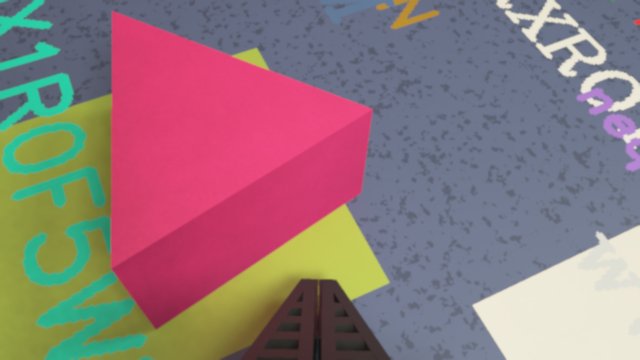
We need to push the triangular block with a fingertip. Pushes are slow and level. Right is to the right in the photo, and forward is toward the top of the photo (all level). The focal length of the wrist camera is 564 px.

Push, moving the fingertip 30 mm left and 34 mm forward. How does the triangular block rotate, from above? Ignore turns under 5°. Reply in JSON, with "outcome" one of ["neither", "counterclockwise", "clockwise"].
{"outcome": "neither"}
